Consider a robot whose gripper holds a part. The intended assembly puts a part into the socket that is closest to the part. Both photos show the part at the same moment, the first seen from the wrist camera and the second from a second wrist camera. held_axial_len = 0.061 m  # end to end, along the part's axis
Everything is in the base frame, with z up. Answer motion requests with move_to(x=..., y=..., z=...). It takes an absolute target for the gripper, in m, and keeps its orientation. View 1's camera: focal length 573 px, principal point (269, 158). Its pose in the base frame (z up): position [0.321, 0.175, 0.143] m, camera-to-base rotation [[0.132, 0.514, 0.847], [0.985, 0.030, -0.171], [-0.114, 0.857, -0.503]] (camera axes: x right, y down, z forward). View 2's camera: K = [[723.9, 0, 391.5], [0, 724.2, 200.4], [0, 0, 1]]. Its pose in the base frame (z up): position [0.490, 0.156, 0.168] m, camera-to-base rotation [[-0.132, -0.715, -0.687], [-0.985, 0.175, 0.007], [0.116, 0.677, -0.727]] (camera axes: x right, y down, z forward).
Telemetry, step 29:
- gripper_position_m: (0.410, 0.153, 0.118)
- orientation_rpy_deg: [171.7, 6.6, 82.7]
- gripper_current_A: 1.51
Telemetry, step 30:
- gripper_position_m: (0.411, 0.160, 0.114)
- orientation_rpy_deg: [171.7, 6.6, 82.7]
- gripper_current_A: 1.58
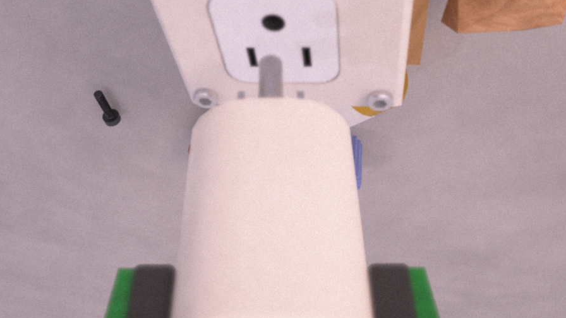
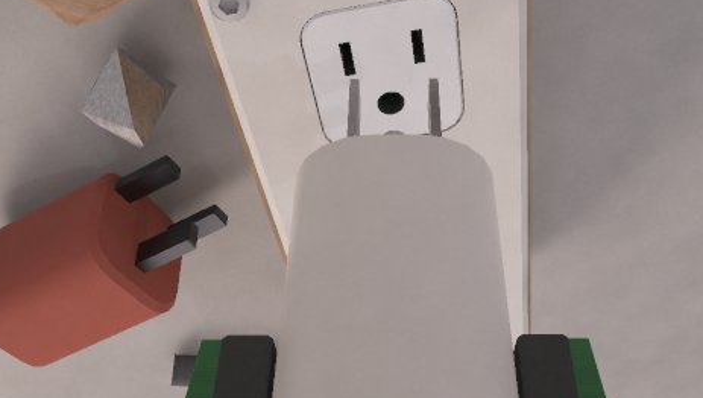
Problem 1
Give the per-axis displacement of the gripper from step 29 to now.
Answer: (0.001, 0.007, -0.004)
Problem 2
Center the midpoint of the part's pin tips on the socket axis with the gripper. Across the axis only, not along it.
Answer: move_to(x=0.411, y=0.160, z=0.114)
